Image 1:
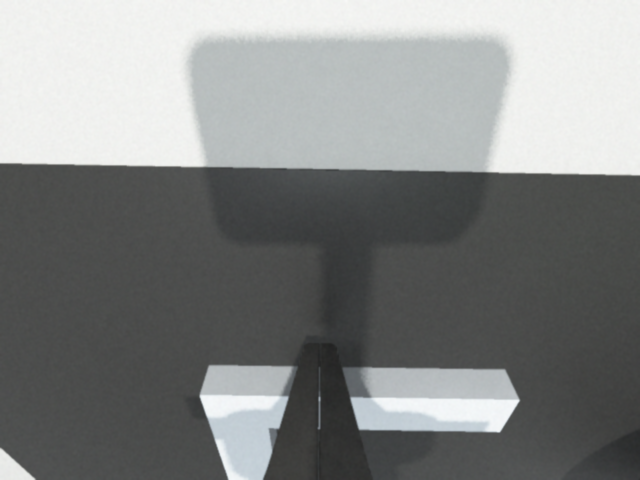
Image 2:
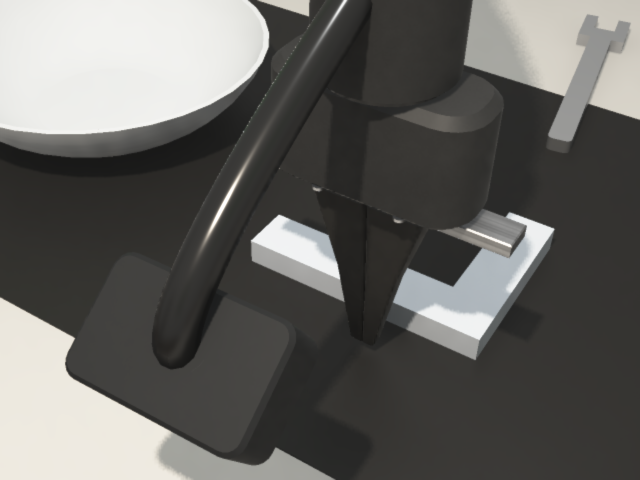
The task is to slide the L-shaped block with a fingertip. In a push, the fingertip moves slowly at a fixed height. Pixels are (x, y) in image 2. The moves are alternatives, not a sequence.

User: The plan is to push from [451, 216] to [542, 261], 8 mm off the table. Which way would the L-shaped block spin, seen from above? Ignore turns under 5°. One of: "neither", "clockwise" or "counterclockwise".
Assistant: clockwise

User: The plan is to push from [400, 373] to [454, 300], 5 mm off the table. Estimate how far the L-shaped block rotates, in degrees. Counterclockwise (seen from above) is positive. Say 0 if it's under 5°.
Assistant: 18

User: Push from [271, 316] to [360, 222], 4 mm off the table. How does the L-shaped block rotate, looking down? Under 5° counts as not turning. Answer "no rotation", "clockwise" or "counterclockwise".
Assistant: clockwise

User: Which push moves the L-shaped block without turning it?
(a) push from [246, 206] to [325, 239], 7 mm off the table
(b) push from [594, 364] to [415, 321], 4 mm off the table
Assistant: (a)

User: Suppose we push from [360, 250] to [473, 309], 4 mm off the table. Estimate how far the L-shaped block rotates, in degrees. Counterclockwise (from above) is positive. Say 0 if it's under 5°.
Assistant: 0

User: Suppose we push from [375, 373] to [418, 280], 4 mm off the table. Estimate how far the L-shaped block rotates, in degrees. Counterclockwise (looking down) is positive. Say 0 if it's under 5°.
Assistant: 0

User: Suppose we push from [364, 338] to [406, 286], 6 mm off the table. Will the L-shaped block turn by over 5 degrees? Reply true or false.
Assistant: false

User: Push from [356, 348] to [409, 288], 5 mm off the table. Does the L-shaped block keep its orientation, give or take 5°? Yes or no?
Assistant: Yes

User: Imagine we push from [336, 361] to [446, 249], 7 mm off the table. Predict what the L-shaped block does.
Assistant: It slides along with almost no turn.

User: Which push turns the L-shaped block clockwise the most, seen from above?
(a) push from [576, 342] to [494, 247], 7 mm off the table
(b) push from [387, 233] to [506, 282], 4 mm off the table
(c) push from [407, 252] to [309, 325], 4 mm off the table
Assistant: (b)
